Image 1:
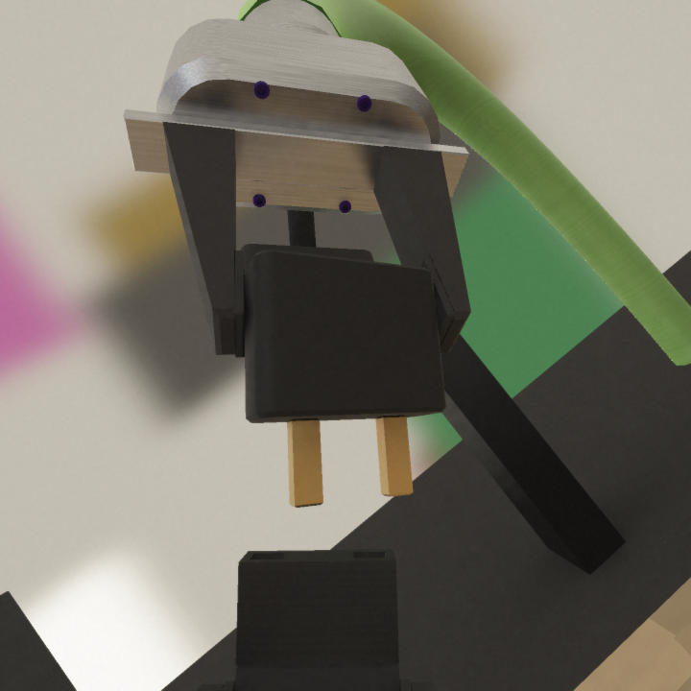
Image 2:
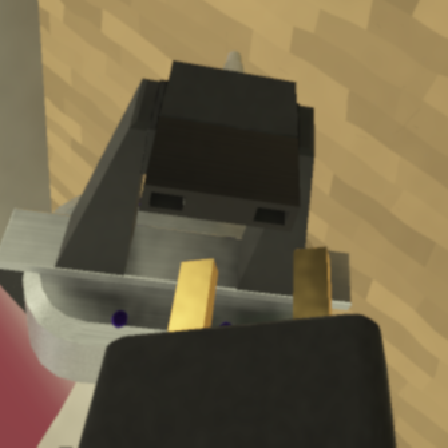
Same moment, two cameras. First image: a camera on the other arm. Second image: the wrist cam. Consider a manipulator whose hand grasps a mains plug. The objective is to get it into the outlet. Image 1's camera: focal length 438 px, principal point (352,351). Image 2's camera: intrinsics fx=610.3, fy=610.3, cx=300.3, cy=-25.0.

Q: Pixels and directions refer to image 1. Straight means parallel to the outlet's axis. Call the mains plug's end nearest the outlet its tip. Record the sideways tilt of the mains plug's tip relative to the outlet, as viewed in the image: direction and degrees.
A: Right, 3°

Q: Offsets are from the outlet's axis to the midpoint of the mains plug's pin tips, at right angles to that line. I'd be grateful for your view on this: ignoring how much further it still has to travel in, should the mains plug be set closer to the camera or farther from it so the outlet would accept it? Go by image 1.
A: closer

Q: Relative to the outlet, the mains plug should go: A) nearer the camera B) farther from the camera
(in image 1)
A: A

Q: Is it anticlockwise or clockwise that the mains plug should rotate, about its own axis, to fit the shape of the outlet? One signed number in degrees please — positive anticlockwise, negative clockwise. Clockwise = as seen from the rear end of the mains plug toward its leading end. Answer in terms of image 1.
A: -24

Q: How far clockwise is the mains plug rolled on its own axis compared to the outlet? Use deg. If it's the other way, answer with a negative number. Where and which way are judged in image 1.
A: -24

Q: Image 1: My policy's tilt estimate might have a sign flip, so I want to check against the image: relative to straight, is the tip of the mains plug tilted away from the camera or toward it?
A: The tip is tilted toward the camera.

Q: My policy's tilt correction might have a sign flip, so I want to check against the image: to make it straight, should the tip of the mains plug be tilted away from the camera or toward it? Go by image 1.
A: The tip should be tilted away from the camera.

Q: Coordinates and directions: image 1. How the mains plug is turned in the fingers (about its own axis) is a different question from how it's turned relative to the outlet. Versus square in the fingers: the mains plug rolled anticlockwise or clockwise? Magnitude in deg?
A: anticlockwise, 10 degrees

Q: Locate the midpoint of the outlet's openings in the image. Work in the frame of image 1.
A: (318,555)

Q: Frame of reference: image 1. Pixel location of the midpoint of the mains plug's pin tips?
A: (353,500)

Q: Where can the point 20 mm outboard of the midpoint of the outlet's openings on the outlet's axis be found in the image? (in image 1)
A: (318,460)

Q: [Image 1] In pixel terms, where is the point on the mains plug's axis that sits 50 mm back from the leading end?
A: (341,287)

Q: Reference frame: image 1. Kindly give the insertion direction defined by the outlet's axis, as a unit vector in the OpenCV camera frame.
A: [0.02, 0.99, -0.16]

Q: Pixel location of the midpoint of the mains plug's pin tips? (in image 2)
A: (255,259)

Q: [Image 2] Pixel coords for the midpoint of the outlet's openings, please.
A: (219,209)

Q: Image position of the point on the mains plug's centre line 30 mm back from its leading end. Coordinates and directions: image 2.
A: (241,434)

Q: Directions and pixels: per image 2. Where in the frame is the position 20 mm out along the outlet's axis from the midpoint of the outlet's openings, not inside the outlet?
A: (210,302)

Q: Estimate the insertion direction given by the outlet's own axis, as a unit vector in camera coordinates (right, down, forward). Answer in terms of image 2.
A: [-0.03, -0.52, 0.86]

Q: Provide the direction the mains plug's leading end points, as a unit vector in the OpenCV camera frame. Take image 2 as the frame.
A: [0.00, -0.47, 0.88]

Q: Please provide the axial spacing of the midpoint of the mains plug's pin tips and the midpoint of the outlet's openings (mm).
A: 11.2 mm

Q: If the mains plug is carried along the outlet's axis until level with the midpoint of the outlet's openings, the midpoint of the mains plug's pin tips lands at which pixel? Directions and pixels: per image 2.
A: (257,210)

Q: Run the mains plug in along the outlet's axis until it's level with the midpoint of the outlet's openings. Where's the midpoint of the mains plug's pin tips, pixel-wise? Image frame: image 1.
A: (354,553)
